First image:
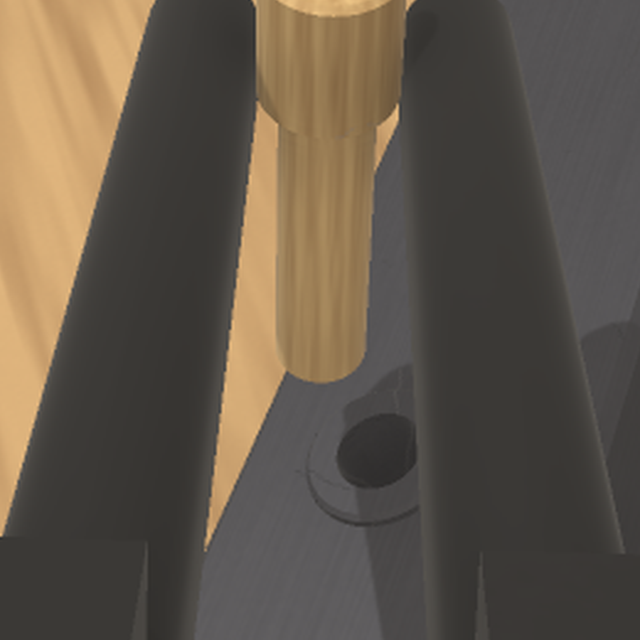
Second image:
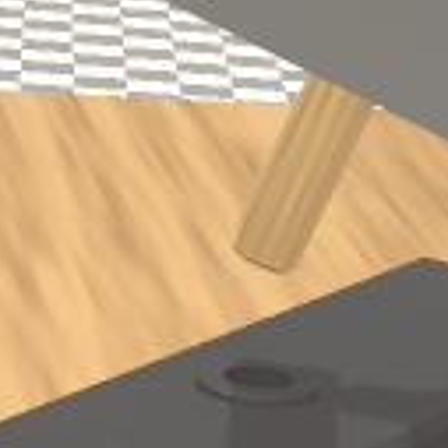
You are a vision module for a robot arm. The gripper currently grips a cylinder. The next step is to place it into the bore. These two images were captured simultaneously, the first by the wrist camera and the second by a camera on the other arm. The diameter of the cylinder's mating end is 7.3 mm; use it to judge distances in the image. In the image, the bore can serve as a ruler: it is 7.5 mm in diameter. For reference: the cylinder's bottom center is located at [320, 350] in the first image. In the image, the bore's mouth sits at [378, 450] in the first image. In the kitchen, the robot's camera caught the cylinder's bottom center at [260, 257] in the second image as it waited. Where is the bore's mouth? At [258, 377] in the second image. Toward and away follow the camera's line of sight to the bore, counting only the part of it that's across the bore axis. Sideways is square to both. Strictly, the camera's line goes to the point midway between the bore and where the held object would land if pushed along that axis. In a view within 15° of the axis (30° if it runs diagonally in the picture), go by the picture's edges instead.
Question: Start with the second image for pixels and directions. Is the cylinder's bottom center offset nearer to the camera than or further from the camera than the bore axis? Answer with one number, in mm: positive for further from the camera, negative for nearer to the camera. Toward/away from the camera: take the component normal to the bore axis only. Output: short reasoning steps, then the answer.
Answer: The second image: bottom at [260, 257], bore at [258, 377]
The first image: bottom at [320, 350], bore at [378, 450]
Let g be the gap along the axis, d the offset away from the second image's camera, and s the offset to the right in the second image
s ≈ -1.1 mm
In the second image it looks 11.9 mm out along the axis: 0.96 g + 0.29 d = 11.9
In the first image it looks 9.0 mm out along the axis: 0.65 g + 0.74 d - 0.16 s = 9.0
Solving: g = 12.0 mm, d = 1.4 mm
=> 1.4
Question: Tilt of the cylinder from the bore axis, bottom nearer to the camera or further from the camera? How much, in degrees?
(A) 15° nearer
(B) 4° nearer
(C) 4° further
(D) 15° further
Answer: C
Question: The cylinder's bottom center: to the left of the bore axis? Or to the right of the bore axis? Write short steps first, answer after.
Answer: Bottom at [260, 257], bore at [258, 377]
Gap along the axis ≈ 12.0 mm
Pushed straight in, it lands at [248, 372]
Its miss has a component of 11.1 px to the left
Scale that way ≈ 9.93 px/mm
Offset = 11.1 / 9.93 = 1.1 mm
=> left
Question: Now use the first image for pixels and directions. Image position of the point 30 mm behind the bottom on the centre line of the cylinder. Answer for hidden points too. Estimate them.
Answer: [328, 80]
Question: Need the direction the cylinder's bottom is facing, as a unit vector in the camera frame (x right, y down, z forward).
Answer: [-0.03, 0.80, 0.60]
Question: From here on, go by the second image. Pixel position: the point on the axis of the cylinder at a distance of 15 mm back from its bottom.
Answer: [324, 125]
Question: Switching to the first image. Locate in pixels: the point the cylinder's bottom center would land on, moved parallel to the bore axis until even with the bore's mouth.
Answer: [364, 442]
